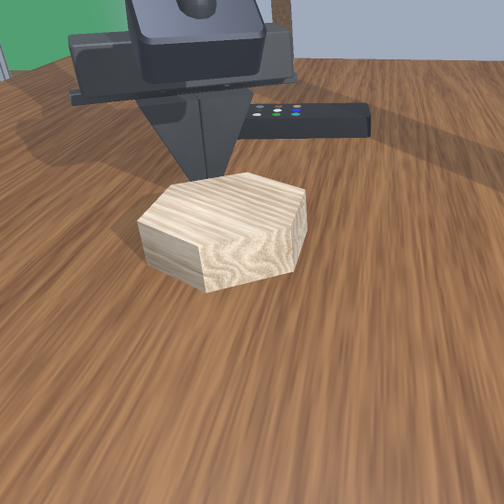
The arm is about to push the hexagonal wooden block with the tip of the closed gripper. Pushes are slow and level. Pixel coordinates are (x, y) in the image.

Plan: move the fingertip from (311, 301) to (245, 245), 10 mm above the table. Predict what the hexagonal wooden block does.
It slides along with almost no turn.
